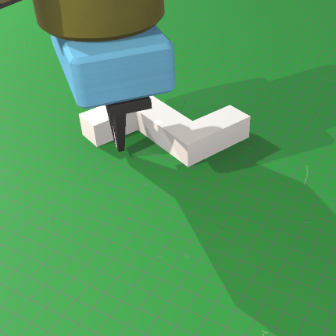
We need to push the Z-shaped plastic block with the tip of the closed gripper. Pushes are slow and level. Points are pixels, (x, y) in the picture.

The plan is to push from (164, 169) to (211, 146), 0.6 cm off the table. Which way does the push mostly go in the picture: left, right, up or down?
right

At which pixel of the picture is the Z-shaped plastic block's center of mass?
(164, 125)

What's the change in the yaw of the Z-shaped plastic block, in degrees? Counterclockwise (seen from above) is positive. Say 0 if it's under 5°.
23
